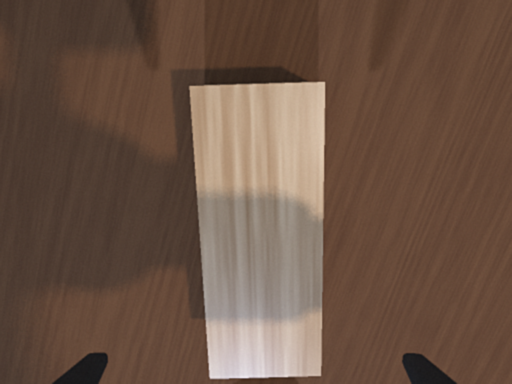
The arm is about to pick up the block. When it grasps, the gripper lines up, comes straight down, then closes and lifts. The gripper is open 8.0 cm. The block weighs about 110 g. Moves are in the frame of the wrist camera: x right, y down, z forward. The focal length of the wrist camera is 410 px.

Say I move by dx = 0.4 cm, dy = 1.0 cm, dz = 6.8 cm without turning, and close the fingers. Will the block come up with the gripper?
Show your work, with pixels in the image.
Open fingertips: [173, 318] and [356, 318]
Their height above the table: 1.5 cm
Way in: clear.
The fingers overlap it by 2.5 cm from their tips.
Width at the pads: 4.2 cm
Once gripped, the pads press on it head-on.
Weight: about 110 g
Center of mass: [261, 225], 4.5 cm horizontally from the middle of where it's gripped
The pads can hold that.
Answer: Yes

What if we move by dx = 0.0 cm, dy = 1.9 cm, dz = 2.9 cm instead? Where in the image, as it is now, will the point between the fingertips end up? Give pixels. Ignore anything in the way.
[255, 379]

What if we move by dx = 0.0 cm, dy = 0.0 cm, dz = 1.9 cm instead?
[255, 333]

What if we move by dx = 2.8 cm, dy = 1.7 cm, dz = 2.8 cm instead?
[339, 374]
